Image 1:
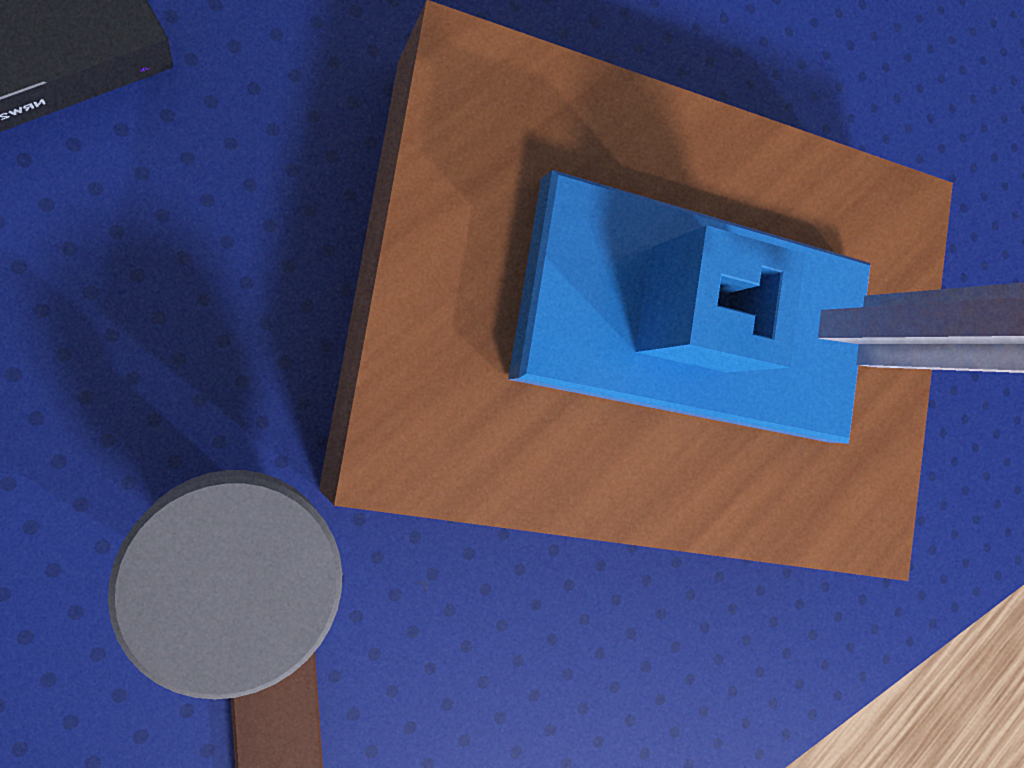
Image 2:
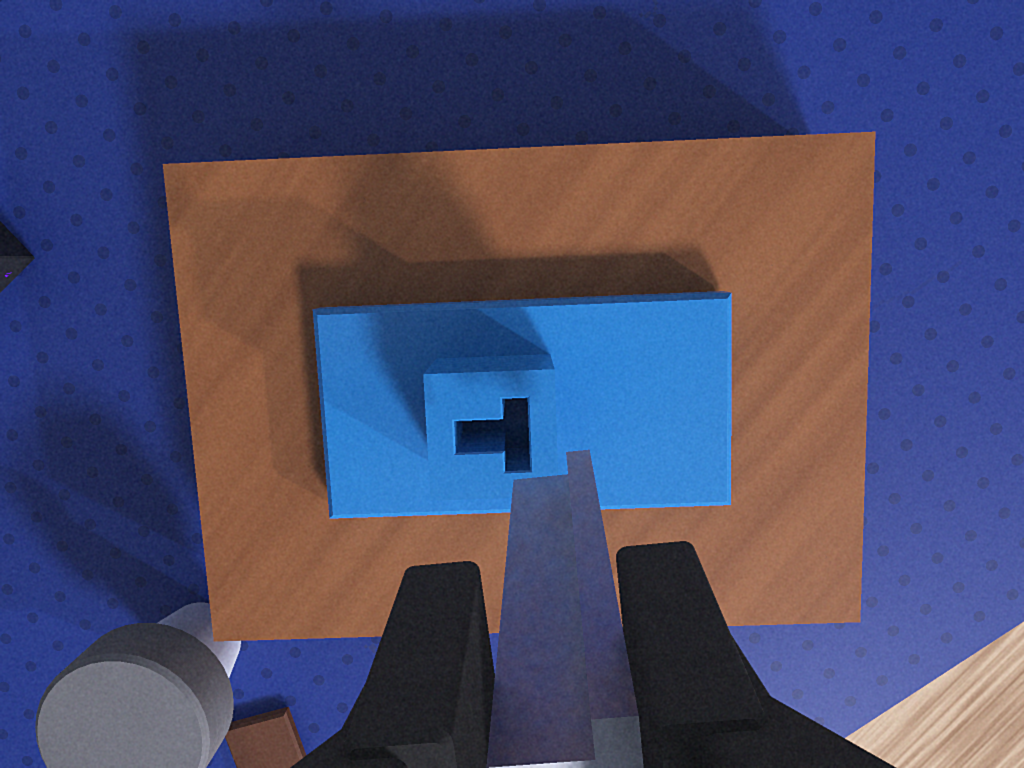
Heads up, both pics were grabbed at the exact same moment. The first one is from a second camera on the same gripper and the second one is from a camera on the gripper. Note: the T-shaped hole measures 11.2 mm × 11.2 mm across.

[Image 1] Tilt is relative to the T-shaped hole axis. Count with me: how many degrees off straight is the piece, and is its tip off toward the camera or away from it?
3.2 degrees, away from the camera.
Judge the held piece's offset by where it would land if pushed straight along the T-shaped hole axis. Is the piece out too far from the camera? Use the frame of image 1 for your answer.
Yes
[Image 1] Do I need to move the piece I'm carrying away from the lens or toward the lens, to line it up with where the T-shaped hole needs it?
I need to move it toward the lens.
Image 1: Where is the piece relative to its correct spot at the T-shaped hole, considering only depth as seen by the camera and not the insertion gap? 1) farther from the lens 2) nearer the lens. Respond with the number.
1
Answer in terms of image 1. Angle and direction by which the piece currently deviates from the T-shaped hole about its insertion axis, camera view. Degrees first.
4.5° counterclockwise
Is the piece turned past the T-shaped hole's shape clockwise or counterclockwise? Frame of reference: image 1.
counterclockwise
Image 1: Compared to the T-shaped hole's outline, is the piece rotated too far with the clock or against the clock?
against
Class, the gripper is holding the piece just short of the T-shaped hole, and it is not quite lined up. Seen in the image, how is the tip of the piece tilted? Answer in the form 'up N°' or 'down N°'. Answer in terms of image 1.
up 4.0°
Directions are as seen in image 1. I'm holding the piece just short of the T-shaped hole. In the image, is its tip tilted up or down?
Up
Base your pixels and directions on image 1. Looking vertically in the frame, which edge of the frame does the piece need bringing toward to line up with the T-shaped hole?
The top edge
